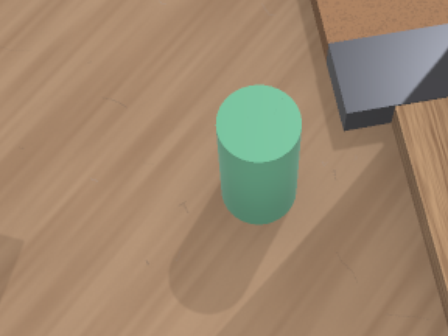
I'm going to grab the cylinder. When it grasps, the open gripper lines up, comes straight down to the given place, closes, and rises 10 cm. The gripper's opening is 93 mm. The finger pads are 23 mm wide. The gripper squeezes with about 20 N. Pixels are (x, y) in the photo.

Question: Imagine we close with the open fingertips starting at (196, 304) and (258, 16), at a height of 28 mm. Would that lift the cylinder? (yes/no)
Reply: yes
